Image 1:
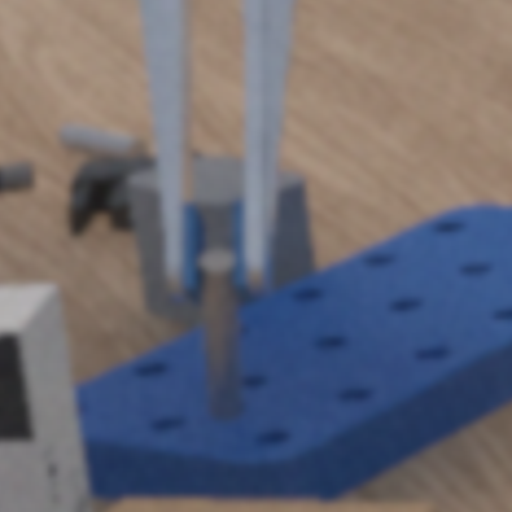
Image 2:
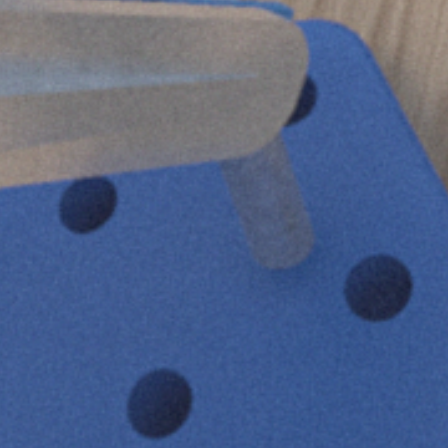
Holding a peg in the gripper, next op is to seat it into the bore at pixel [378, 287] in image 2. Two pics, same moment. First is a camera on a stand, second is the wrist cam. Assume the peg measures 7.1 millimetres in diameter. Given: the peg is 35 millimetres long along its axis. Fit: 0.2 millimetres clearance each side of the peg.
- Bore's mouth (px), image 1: [167, 423]
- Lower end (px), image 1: [226, 411]
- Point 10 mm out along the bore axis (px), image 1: [160, 375]
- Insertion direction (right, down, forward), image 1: [0.13, 0.95, 0.29]
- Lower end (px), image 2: [282, 243]
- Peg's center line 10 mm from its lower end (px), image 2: [262, 183]
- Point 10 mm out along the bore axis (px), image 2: [354, 255]
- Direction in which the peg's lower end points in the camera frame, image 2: [0.20, 0.72, 0.67]
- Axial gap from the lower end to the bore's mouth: 1.2 mm
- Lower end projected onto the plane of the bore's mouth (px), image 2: [286, 247]
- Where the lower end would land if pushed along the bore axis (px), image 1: [226, 417]
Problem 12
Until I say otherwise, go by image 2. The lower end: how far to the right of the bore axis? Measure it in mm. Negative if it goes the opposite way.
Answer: -10.3
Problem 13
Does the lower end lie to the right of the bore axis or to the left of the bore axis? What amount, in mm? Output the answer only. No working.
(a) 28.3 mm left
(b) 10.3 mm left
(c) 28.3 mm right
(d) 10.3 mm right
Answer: b
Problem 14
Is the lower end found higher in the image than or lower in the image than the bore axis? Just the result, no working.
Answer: Higher
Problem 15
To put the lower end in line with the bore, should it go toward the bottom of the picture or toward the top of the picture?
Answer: Down
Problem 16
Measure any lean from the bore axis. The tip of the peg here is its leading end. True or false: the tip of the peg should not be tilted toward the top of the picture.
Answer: False
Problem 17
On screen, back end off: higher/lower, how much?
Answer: Higher, 17°
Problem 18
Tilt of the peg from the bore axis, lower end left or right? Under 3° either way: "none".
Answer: Left
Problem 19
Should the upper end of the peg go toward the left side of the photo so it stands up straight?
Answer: Yes
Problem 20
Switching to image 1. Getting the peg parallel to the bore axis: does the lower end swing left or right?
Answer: Right
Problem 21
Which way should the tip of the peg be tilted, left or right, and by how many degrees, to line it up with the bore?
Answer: Right, 4 degrees
